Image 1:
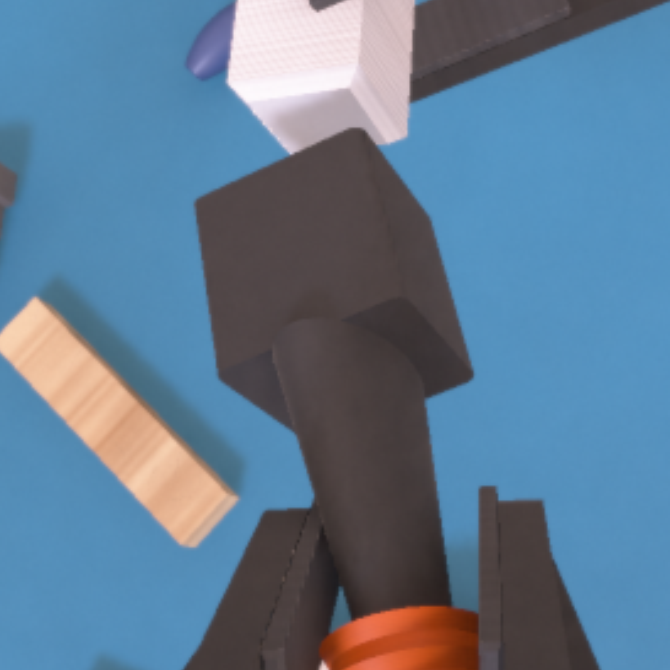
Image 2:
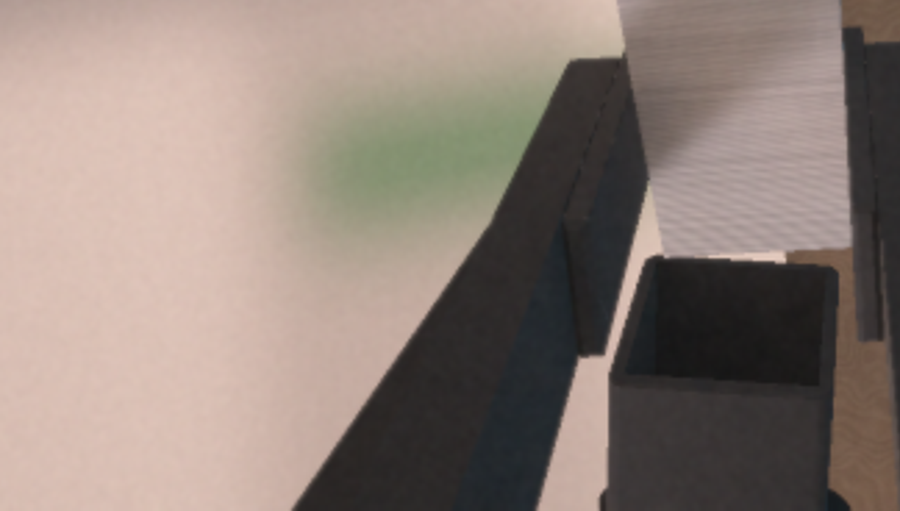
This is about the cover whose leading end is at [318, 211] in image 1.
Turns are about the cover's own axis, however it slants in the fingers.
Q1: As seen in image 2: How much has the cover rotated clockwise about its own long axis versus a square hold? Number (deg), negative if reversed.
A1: 19
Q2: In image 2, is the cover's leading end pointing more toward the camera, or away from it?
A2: Toward
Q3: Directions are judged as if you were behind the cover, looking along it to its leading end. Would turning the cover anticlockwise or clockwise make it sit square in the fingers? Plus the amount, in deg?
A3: 19° clockwise
